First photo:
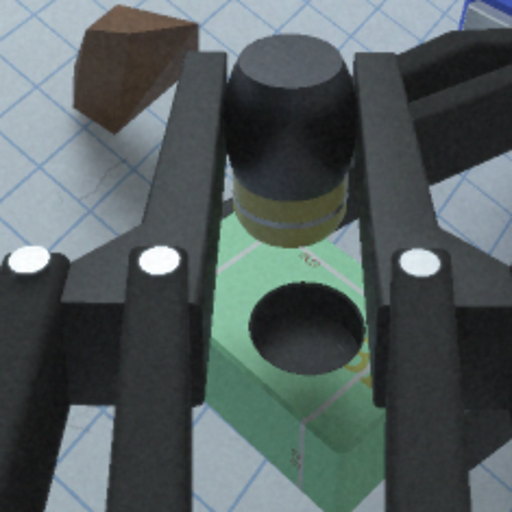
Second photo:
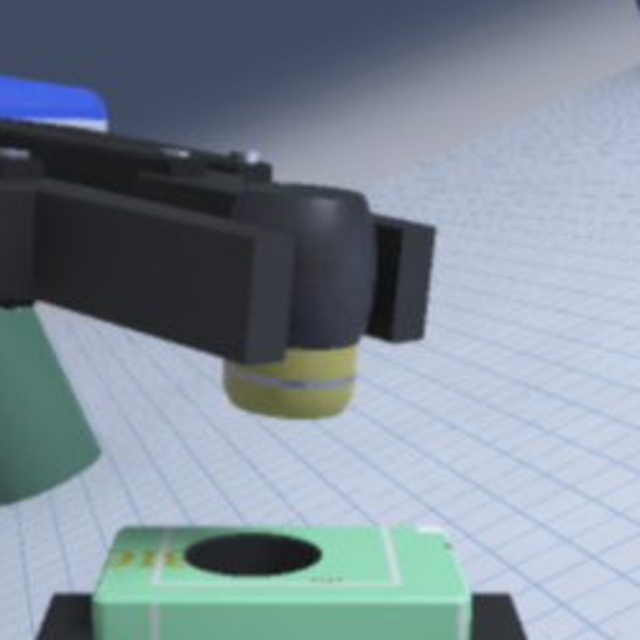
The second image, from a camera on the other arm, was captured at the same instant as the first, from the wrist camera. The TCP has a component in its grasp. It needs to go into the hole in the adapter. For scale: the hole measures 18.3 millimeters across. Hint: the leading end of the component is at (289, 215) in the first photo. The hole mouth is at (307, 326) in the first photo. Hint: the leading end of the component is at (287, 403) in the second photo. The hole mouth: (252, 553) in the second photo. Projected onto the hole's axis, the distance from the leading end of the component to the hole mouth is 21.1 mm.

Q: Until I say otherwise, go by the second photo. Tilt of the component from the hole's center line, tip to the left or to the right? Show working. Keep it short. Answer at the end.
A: Tip at (287, 403)
20 mm back along its center line: (299, 255)
If it were straight, that would be at (287, 253)
The difference has a component of 12.5 px to the right
At about 7.68 px/mm, that's 12.5 / 7.68 = 1.6 mm
Its back end leans asin(1.6 / 20) = 5° that way, so its tip points to the left
Final answer: Left

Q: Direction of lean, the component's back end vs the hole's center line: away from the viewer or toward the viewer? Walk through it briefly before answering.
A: If it were straight, the component would be seen about 78° from end-on
It's seen about 75° from end-on
Its back end leans 78 - 75 = 3° toward the viewer, so its tip points away from the viewer
Final answer: Toward
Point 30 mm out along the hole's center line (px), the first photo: (313, 187)
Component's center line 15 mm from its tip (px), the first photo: (290, 135)
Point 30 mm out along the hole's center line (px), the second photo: (251, 337)
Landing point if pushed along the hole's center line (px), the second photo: (286, 553)
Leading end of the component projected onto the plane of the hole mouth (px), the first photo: (286, 310)
